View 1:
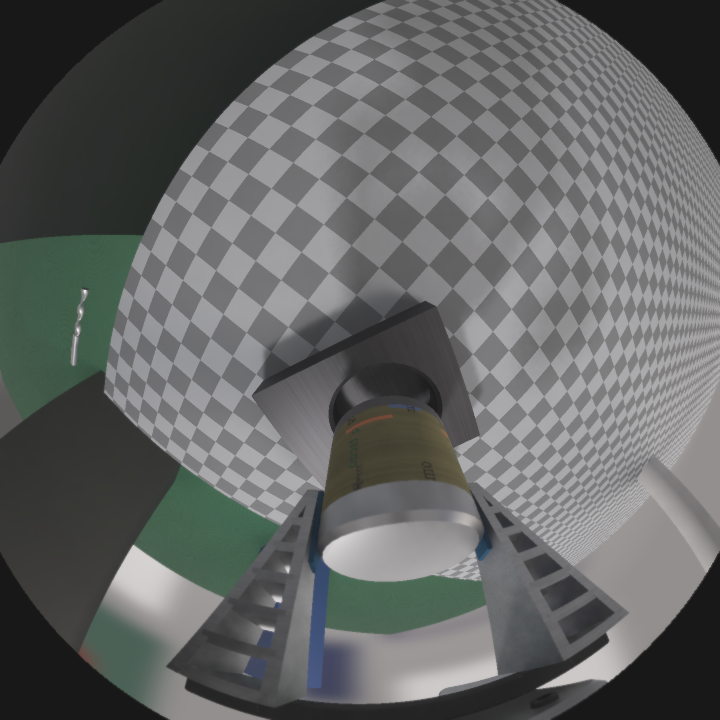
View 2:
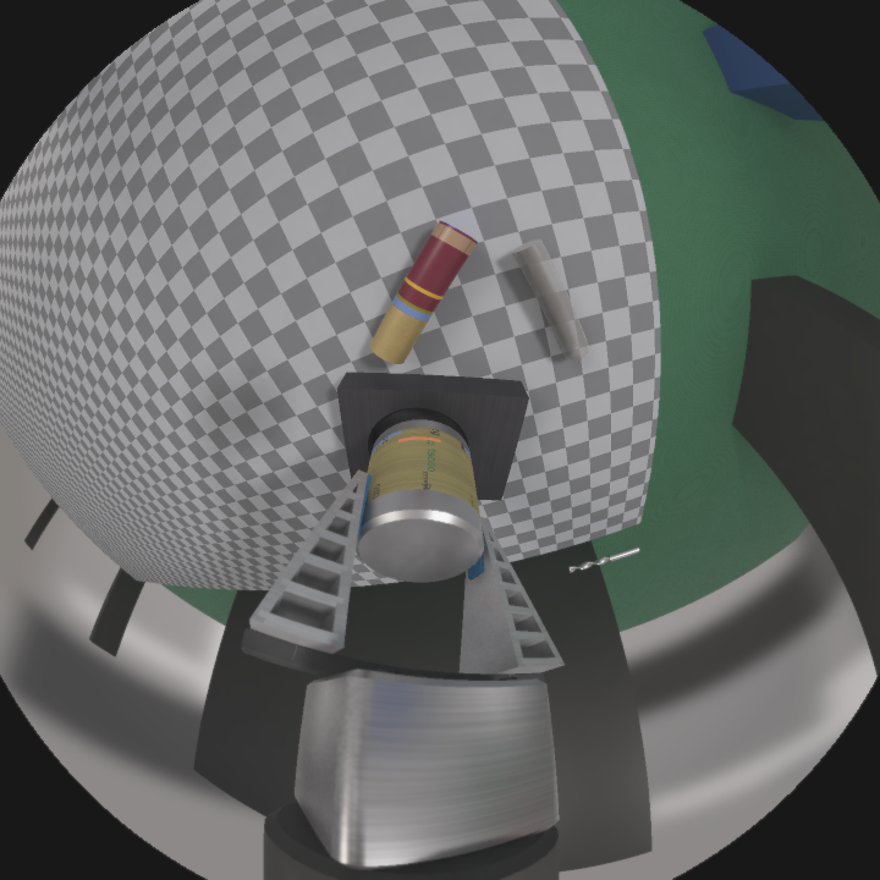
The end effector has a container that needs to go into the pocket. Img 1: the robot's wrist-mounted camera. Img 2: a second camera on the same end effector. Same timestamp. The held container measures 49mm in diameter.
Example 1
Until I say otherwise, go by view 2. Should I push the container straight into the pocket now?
Not yet. Shift the container 2 mm left and 5 mm away from the camera. Then push it straight in.
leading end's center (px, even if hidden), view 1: [388, 440]
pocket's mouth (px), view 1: [386, 416]
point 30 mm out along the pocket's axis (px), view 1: [393, 460]
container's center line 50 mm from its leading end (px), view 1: [400, 542]
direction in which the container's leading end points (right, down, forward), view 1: [0.01, -0.37, 0.93]
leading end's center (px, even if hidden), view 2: [420, 458]
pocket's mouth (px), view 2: [417, 450]
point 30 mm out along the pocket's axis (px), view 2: [414, 492]
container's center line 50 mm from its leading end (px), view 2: [419, 542]
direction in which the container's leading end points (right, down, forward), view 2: [-0.03, -0.59, 0.80]
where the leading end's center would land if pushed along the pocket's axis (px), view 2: [421, 444]
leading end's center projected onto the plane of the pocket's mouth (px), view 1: [386, 425]

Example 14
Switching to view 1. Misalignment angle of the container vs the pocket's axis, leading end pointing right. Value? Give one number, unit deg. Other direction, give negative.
1

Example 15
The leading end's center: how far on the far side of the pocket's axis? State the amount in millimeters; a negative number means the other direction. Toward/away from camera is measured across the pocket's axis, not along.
5

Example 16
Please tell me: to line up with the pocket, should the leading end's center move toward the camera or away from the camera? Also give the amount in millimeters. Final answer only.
toward, 5 mm
